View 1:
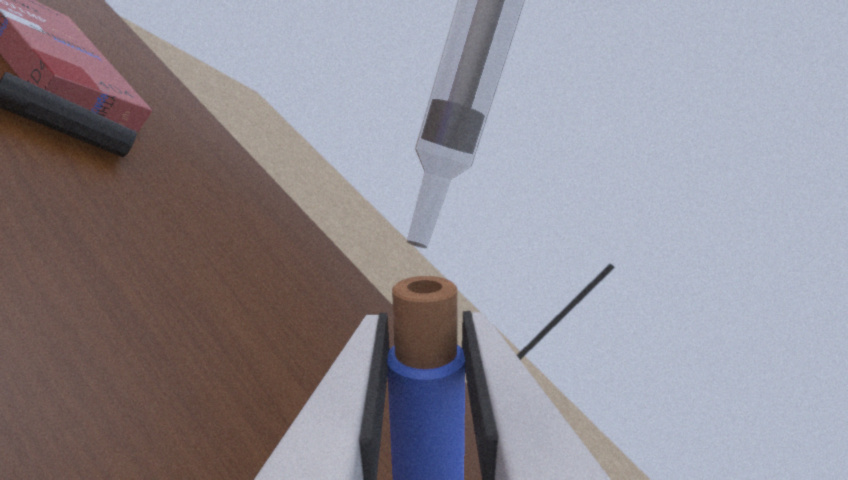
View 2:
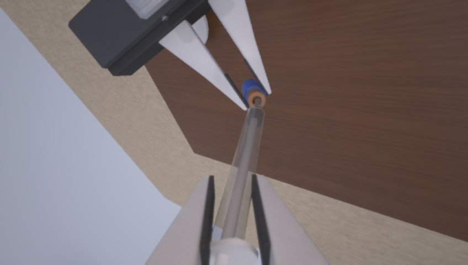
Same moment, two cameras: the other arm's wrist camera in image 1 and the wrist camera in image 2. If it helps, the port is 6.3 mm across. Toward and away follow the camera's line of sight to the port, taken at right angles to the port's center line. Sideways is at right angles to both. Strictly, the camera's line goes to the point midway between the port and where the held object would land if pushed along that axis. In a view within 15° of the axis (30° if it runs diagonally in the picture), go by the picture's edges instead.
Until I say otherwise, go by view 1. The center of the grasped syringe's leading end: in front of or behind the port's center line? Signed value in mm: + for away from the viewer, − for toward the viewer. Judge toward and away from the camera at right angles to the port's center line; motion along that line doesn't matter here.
-1.6
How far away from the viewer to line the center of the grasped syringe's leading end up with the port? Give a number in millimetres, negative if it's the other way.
1.6
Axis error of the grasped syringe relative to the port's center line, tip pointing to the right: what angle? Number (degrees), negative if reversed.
-18
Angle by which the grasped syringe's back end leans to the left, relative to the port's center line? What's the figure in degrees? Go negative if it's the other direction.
-18
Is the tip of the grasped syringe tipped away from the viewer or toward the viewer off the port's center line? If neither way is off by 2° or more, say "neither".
toward
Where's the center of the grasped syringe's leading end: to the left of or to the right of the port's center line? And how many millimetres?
1.2 mm left
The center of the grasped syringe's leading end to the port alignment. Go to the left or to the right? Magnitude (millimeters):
1.2 mm right
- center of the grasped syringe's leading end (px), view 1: x=417, y=244
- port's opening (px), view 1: x=424, y=286
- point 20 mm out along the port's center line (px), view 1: x=422, y=172
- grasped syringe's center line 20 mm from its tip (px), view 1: x=453, y=125
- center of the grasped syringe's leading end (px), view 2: x=258, y=101
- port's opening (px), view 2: x=256, y=100
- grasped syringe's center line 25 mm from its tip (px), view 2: x=253, y=123
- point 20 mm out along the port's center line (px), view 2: x=261, y=109
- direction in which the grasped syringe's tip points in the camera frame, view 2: [0.19, -0.57, 0.80]
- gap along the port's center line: 8.2 mm
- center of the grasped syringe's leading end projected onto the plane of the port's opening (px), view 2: x=257, y=97
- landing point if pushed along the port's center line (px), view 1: x=418, y=290
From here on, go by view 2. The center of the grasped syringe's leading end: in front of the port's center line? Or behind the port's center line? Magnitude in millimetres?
1.7 mm in front
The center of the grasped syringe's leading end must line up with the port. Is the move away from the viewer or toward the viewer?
away
